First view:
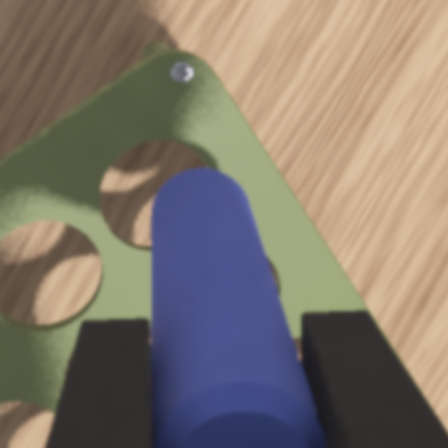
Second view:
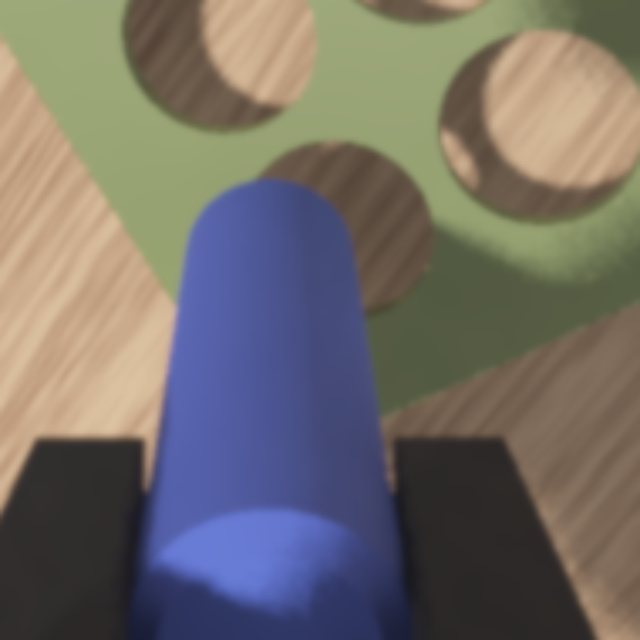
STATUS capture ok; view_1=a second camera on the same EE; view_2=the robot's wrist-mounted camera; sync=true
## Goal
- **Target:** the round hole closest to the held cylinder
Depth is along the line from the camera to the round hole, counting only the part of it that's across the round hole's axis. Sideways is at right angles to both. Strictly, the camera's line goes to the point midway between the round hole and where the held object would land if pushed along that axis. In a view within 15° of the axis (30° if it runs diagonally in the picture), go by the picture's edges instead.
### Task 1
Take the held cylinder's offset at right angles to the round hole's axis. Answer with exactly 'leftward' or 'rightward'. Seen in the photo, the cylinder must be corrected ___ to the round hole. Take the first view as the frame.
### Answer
leftward

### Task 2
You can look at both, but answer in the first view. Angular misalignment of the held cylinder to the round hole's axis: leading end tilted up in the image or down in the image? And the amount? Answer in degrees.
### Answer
Up, 2.2 degrees

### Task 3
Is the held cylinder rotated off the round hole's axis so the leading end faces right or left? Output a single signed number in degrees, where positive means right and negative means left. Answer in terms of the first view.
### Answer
10.9

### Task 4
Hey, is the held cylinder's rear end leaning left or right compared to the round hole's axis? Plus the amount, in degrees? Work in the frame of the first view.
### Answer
Left, 10.9 degrees
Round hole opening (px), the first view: (157, 196)
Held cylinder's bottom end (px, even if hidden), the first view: (200, 211)
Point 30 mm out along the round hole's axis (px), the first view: (195, 255)
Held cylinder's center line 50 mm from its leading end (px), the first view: (223, 359)
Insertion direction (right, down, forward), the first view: [-0.22, -0.18, 0.96]
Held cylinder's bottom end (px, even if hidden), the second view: (269, 252)
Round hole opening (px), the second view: (336, 232)
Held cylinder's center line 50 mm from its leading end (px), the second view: (269, 483)
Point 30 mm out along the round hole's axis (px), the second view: (291, 347)
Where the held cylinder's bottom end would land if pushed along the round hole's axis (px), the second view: (284, 223)
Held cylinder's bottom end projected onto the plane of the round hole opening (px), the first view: (188, 196)

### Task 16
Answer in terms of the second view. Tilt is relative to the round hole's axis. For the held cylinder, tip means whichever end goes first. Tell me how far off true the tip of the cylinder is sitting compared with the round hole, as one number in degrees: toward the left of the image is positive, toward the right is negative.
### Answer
9.5°

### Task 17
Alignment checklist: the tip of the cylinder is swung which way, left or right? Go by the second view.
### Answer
left

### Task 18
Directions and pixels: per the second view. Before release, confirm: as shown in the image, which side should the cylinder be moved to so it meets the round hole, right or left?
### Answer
Right

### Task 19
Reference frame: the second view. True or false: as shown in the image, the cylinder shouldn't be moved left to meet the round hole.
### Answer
True
